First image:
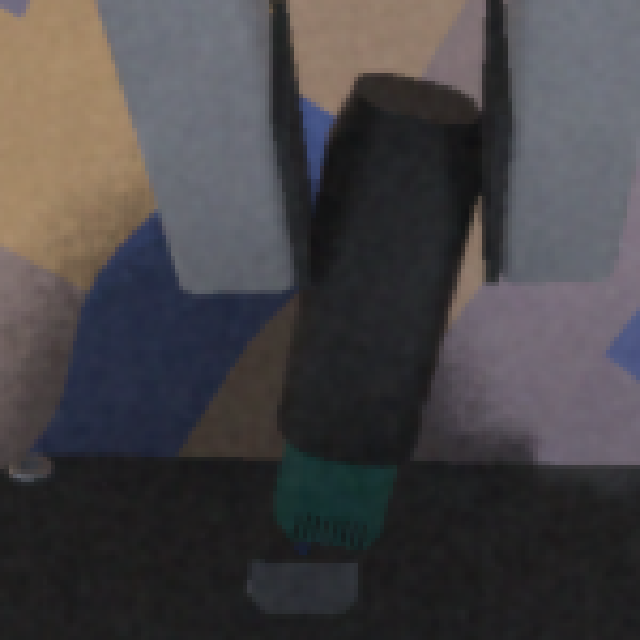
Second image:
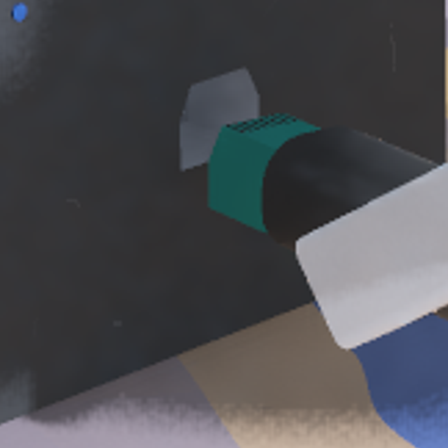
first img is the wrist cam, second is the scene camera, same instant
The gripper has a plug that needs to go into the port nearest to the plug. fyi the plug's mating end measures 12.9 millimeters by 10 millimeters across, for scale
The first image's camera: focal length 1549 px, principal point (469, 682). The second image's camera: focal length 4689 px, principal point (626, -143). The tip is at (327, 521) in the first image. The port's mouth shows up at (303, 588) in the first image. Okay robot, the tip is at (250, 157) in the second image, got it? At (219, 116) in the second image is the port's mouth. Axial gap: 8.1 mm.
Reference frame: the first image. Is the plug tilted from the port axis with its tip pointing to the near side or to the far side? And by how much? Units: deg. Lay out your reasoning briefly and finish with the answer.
If it were straight, the plug would be seen about 55° from end-on
It's seen about 56° from end-on
Its rear end leans 56 - 55 = 1° to the far side, so its tip points to the near side
So: 1° to the near side
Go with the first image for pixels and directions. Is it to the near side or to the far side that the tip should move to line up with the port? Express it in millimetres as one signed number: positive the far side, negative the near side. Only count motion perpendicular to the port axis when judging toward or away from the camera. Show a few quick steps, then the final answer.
The first image: tip at (327, 521), port at (303, 588)
The second image: tip at (250, 157), port at (219, 116)
Let g be the gap along the axis, d the offset away from the first image's camera, and s the offset to the right in the first image
s ≈ 2.7 mm
In the first image it looks 8.1 mm out along the axis: 0.79 g + 0.61 d - 0.01 s = 8.1
In the second image it looks 3.6 mm across the axis (down is positive): 0.91 d + 0.42 s = 3.6
Solving: g = 8.2 mm, d = 2.7 mm
So: -2.7
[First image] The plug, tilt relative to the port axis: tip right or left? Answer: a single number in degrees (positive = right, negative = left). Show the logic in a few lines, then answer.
Tip at (327, 521)
50 mm back along its center line: (413, 120)
If it were straight, that would be at (337, 110)
The difference has a component of 75.9 px right
At about 9.99 px/mm, that's 75.9 / 9.99 = 7.6 mm
Its rear end leans asin(7.6 / 50) = 9° that way, so its tip points left
So: -9
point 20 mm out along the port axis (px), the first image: (305, 449)
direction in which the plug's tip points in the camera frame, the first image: [-0.23, 0.74, 0.63]
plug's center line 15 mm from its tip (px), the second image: (325, 190)
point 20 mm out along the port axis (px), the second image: (336, 152)
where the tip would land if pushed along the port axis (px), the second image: (203, 142)
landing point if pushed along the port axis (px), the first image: (326, 575)
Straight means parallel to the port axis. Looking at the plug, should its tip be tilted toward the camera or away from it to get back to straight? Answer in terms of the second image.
toward
